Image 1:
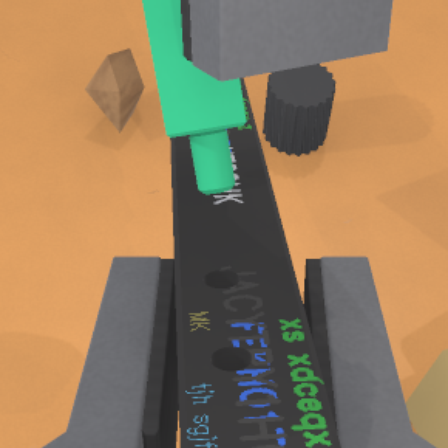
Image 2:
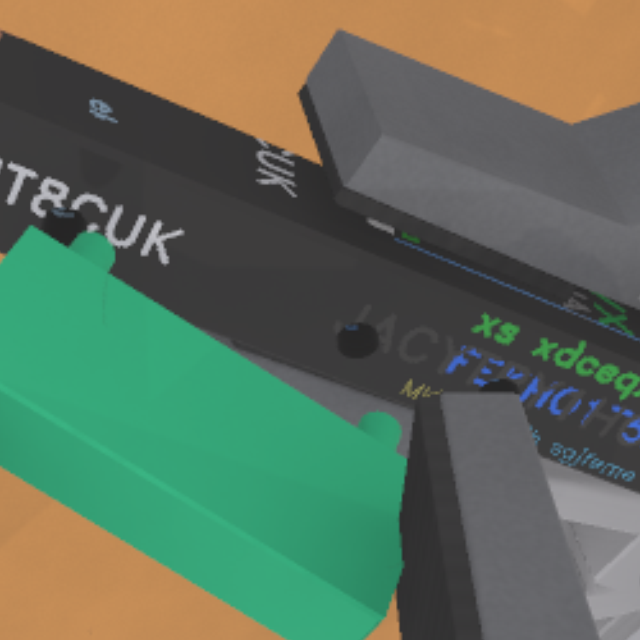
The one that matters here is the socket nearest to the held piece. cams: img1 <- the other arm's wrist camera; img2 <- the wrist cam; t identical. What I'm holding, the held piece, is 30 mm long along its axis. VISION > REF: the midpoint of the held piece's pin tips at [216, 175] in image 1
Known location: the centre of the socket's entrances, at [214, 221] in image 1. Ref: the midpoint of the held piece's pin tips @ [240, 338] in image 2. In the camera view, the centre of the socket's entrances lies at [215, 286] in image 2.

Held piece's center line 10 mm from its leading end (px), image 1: [205, 106]
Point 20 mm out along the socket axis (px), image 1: [210, 94]
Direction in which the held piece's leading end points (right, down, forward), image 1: [0.16, 0.94, 0.29]
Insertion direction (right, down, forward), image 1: [0.01, 0.83, 0.55]
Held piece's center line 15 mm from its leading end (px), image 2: [194, 420]
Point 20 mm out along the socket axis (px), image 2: [215, 398]
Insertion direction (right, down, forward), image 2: [0.01, -0.70, 0.72]
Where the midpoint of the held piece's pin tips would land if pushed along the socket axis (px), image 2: [239, 291]
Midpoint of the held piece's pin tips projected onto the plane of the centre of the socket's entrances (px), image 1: [218, 228]
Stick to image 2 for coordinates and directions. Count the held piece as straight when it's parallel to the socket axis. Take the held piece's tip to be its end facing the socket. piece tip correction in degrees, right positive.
-19
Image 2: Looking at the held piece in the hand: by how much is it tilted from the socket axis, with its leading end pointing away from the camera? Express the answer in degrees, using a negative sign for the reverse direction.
1
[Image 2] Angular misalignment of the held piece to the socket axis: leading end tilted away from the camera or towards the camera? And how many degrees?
1 degree away
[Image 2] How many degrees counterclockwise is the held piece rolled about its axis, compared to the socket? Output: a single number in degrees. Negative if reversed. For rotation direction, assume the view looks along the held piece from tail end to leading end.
-1
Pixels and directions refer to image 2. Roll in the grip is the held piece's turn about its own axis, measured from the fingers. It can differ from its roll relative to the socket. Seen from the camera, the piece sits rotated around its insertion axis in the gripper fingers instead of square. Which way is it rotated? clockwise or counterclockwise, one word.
clockwise
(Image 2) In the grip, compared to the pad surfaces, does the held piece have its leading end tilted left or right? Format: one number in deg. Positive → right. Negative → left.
19
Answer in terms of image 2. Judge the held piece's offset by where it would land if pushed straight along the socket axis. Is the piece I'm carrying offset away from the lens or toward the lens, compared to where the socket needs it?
It's offset away from the lens.
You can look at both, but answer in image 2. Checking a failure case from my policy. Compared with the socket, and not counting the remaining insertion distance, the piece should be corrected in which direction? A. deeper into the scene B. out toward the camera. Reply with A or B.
B
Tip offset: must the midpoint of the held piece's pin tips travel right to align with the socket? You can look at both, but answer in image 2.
No
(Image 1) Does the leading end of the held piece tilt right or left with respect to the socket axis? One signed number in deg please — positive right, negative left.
8
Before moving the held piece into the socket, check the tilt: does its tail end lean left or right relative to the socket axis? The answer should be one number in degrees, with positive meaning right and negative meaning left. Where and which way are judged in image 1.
-8
